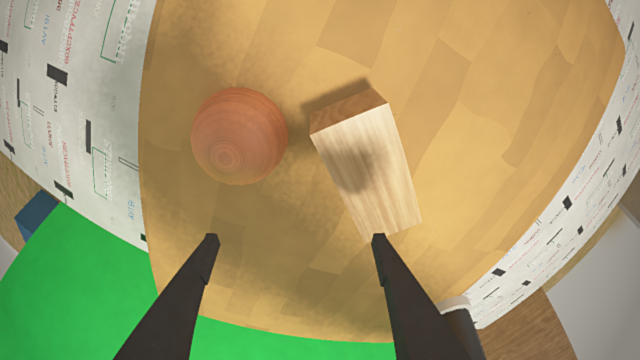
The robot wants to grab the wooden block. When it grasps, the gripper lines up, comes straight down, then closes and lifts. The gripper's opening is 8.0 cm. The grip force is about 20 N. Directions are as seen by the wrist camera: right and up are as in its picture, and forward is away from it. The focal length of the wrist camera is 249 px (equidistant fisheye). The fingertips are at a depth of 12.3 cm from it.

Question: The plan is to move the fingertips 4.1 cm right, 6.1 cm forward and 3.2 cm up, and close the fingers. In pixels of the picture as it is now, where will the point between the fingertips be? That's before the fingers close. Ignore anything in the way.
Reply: (357, 178)

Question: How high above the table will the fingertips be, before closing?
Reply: 0.8 cm

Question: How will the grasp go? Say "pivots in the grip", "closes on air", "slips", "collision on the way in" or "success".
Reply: success

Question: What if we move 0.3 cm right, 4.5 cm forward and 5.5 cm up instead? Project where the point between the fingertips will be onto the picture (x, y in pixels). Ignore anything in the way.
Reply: (304, 144)

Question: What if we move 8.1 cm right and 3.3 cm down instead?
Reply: (437, 290)

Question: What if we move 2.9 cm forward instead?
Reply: (298, 229)

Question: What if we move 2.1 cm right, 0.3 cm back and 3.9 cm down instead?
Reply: (334, 311)

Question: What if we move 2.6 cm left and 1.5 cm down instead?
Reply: (246, 265)

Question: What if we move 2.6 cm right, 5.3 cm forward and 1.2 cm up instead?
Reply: (338, 206)

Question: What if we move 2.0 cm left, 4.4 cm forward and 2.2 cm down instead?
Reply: (272, 255)
